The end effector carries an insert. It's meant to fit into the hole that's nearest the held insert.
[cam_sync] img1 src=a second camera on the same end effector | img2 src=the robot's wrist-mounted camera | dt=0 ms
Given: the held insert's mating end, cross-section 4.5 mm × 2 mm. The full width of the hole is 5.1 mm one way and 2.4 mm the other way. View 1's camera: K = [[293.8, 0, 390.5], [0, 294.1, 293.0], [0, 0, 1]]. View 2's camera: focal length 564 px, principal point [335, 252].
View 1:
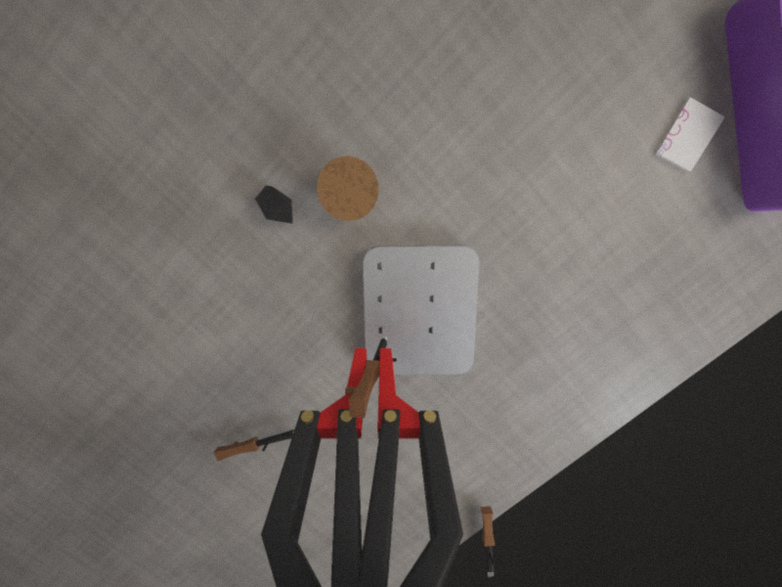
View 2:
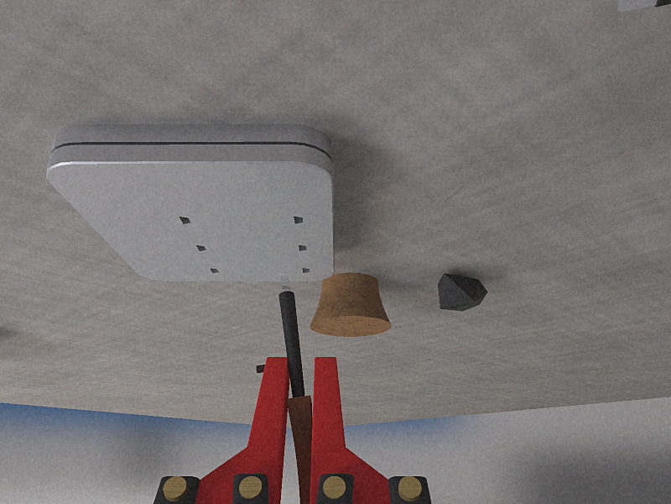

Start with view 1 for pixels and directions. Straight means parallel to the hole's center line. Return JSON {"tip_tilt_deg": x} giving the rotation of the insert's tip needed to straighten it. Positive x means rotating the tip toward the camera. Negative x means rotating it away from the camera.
{"tip_tilt_deg": -3}

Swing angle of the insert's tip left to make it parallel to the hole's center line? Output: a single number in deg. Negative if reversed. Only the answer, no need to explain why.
+8

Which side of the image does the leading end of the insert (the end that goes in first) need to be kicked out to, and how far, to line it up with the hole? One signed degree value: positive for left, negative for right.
8°

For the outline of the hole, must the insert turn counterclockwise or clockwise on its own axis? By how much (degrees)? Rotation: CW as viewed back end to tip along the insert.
Unclear from this view: probably between 13° clockwise and 21° counterclockwise. I'd look again from closer, or from another side.
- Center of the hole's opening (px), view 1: [380, 330]
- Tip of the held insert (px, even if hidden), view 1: [385, 338]
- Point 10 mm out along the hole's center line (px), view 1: [379, 336]
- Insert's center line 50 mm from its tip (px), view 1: [365, 388]
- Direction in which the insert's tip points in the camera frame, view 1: [0.15, -0.26, 0.95]
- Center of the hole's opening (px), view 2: [298, 220]
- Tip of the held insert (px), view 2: [284, 275]
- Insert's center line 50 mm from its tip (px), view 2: [307, 472]
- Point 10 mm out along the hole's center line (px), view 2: [297, 253]
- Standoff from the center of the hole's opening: 16 mm
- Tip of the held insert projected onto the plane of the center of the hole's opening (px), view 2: [286, 221]
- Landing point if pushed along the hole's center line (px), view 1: [385, 329]

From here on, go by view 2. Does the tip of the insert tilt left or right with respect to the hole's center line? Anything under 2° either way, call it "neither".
Left

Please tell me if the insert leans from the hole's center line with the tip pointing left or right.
Left
